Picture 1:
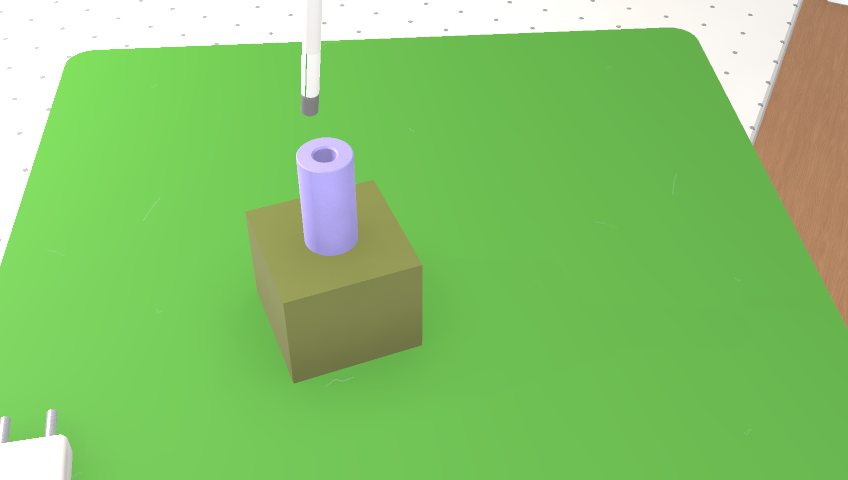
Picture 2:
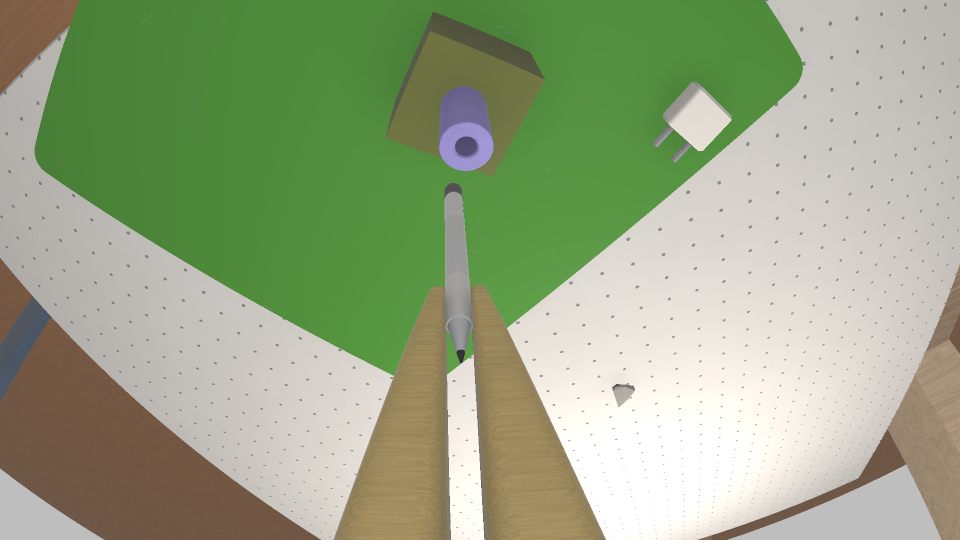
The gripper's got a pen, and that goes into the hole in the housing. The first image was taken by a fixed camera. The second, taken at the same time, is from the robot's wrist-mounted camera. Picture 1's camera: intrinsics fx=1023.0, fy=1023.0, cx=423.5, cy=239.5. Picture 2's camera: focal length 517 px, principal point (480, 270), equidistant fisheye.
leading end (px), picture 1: (309, 112)
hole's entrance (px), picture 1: (324, 154)
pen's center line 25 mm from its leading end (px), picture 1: (310, 64)
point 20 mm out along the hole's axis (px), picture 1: (321, 114)
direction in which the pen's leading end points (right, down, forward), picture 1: [-0.11, 0.65, 0.75]
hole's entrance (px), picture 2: (466, 147)
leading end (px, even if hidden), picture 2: (453, 190)
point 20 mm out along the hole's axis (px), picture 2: (467, 169)
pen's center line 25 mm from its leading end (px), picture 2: (454, 214)
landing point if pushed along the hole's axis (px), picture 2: (452, 178)
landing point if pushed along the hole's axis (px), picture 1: (311, 132)
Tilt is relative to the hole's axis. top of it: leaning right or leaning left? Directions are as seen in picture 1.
right
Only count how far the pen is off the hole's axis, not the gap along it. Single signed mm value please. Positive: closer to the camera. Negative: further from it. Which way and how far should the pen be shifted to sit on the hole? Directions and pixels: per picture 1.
15
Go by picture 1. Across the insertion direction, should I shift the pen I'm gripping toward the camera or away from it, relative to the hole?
I should shift it toward the camera.
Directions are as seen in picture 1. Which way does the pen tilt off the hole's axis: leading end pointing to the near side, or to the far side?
far side
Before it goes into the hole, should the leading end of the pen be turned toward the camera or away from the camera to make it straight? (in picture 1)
toward
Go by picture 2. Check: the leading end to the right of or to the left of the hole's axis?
left
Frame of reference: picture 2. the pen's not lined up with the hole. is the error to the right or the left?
to the left
